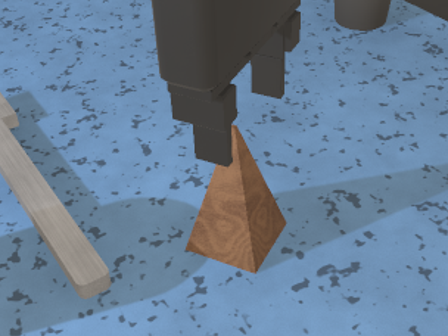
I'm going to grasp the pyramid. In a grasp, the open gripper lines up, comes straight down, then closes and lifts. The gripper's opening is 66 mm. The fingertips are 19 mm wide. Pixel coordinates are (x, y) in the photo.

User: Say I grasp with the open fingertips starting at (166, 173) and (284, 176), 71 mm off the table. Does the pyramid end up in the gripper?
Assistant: No
